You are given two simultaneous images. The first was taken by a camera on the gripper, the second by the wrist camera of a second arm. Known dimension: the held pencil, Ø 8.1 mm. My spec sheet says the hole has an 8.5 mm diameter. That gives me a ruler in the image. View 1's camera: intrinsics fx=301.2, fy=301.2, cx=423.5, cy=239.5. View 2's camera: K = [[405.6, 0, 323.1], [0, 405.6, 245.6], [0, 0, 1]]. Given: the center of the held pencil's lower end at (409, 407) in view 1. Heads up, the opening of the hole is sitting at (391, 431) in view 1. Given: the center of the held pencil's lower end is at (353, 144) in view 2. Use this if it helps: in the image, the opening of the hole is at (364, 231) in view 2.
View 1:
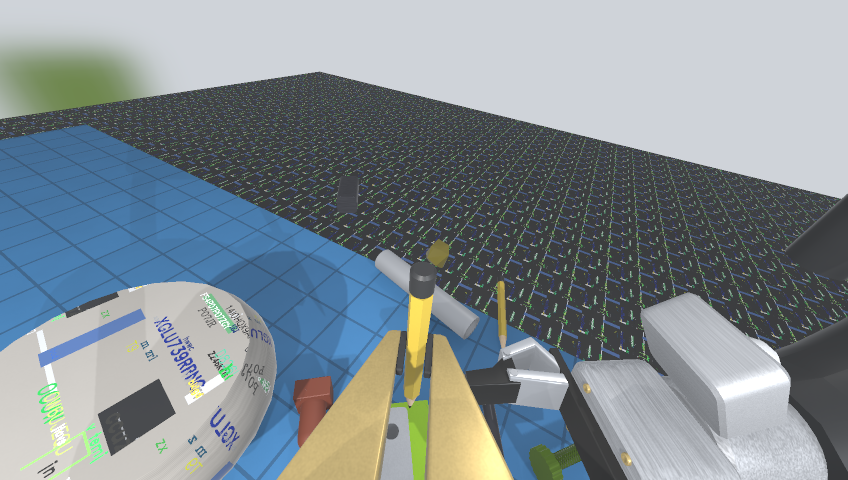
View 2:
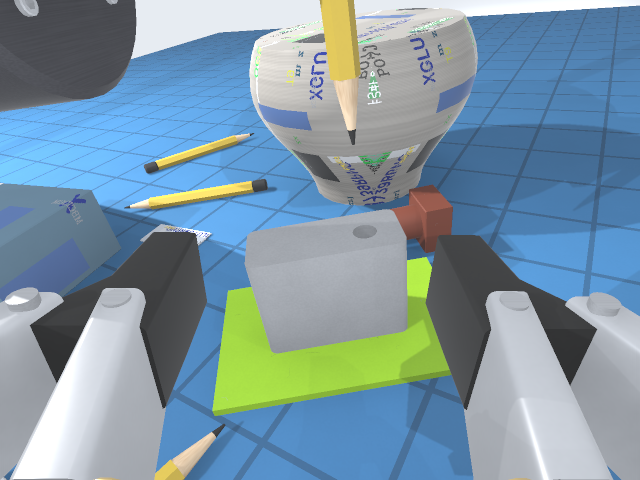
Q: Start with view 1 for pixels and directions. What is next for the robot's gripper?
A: Move the held pencil 8.3 mm to the left and 0.6 mm further from the camera. Then push it straight in.
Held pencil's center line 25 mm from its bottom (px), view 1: (412, 384)
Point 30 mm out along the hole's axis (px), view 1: (393, 409)
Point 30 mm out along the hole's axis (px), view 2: (357, 151)
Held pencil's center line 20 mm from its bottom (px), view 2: (344, 70)
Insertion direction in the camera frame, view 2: [0.13, 0.81, 0.58]
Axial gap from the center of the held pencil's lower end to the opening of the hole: 35.6 mm
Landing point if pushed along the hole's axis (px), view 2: (362, 245)
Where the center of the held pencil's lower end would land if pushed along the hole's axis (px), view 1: (405, 434)
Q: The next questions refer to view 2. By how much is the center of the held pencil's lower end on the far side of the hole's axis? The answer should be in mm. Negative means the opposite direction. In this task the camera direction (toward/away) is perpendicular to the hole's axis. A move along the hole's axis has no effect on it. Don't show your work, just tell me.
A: -8.2
